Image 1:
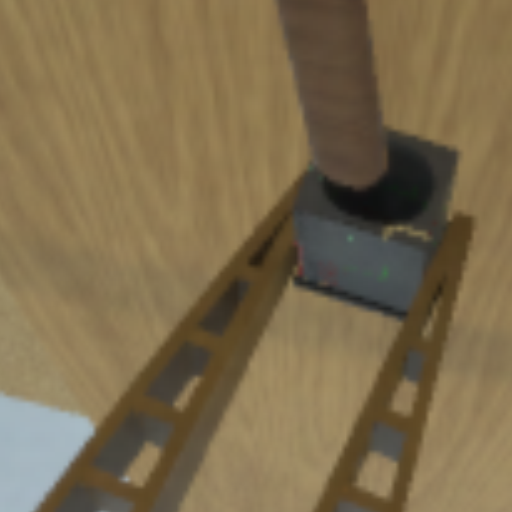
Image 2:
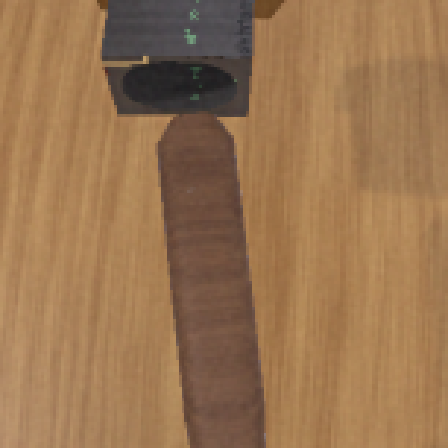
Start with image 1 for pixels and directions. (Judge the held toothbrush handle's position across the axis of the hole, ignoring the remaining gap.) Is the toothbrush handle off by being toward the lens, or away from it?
Toward the lens, 2.9 mm.
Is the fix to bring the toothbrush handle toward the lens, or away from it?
Away from the lens, 2.9 mm.
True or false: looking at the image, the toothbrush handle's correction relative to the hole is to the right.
True
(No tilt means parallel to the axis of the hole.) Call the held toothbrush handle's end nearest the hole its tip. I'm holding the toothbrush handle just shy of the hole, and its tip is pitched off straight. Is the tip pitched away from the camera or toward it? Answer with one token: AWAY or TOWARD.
TOWARD
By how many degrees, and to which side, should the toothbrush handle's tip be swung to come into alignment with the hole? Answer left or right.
5.7 degrees, left
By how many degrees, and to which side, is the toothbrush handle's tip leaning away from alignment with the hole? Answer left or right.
5.7 degrees, right
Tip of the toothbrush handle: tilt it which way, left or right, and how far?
5.7° to the left
